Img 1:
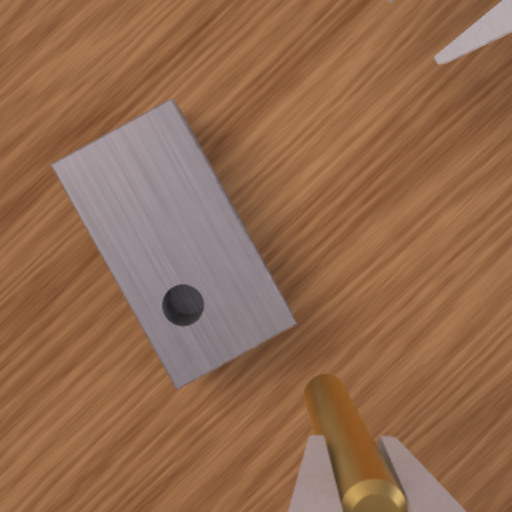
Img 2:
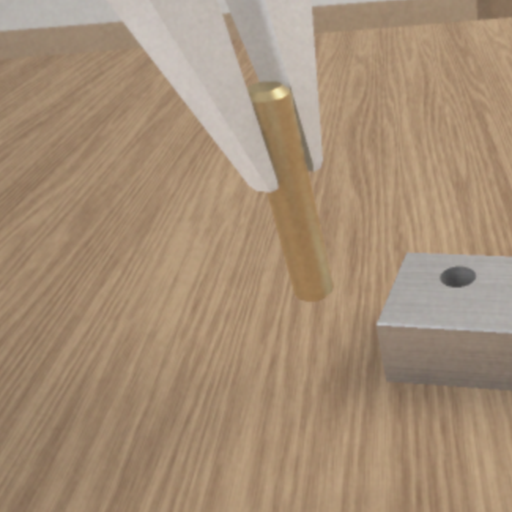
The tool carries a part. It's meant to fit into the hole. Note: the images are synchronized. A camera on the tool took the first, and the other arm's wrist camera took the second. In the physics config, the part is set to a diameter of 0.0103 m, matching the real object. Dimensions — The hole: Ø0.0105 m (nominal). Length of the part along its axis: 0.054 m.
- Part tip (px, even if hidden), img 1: [324, 393]
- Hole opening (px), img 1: [183, 305]
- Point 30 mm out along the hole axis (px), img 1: [166, 333]
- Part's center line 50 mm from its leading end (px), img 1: [369, 503]
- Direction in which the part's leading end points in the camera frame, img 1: [-0.02, -0.02, 1.00]
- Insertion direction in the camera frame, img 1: [-0.02, -0.02, 1.00]
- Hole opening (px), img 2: [458, 276]
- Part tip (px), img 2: [315, 293]
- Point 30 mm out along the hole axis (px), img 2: [451, 181]
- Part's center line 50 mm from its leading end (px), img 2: [268, 106]
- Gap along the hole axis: 7 mm
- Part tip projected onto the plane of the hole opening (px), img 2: [320, 315]
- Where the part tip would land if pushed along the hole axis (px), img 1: [320, 383]
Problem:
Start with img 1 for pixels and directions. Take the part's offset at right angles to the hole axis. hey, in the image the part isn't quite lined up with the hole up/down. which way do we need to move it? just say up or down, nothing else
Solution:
up
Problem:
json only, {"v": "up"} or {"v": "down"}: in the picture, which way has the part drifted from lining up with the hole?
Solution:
{"v": "down"}
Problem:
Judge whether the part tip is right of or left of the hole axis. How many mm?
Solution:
Right, 35 mm
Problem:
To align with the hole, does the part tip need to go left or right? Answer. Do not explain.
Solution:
Left
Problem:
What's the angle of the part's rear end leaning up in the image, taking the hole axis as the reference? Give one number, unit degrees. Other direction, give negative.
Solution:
0
